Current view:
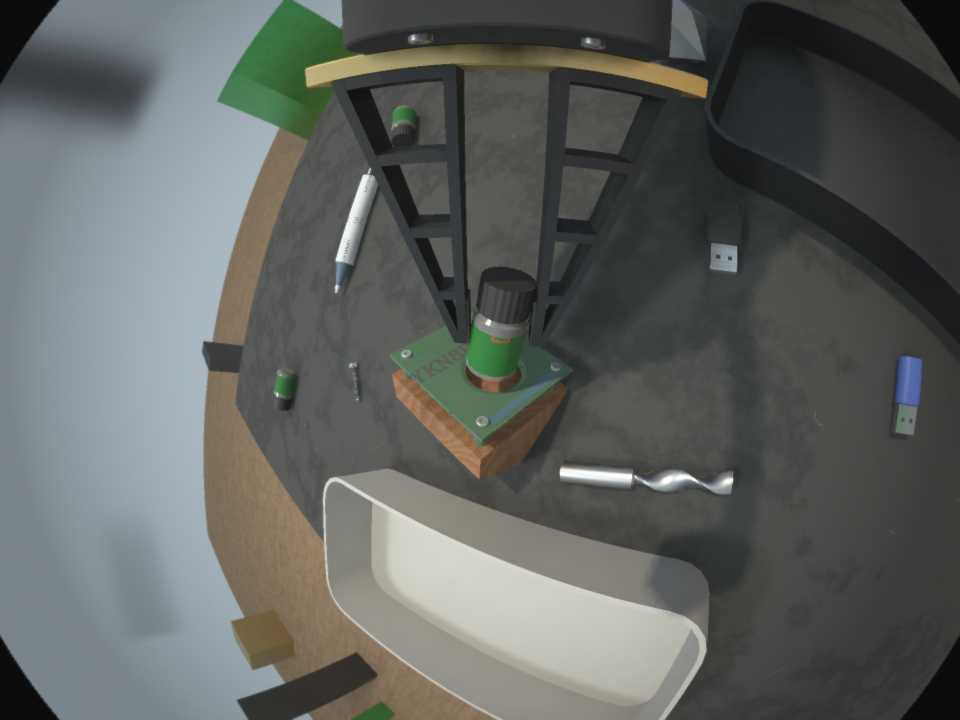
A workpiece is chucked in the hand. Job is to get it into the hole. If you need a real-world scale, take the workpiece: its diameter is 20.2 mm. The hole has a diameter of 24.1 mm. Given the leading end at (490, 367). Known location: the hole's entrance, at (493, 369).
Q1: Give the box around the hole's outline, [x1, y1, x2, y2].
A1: [465, 351, 521, 390]
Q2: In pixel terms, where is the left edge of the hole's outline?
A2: (465, 367)
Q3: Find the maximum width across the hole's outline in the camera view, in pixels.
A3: 56
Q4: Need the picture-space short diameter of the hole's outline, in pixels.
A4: 39
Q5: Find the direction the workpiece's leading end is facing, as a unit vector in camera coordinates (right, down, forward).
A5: [-0.14, 0.76, 0.63]
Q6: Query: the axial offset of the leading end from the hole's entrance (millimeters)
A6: 6.9
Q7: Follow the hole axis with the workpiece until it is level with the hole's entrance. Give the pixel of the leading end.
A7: (489, 379)
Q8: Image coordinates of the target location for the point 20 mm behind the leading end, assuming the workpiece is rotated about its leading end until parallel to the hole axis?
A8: (493, 327)
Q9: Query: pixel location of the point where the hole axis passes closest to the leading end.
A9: (494, 357)
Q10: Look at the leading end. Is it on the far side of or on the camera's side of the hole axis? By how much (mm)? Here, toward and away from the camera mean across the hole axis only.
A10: 6.0 mm to the camera's side
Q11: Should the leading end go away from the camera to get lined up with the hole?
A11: Yes
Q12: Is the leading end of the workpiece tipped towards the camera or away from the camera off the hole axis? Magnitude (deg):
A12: 3° towards
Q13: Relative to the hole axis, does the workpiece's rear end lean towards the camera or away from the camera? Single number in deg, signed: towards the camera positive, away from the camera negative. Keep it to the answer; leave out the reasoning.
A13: -3
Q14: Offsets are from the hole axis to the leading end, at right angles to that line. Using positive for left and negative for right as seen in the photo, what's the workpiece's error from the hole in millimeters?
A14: +1.4 mm
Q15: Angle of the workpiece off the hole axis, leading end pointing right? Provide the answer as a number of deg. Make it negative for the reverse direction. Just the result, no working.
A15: -6
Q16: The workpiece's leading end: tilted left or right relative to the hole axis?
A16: Left
